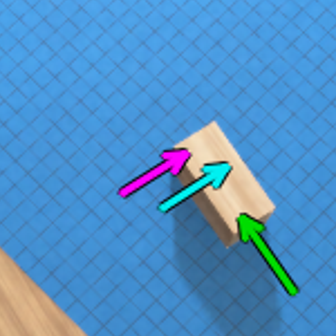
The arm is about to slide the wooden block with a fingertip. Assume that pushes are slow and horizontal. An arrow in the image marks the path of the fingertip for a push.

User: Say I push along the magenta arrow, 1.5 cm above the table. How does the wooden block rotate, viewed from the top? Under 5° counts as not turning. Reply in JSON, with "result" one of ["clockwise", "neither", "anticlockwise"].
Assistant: {"result": "clockwise"}
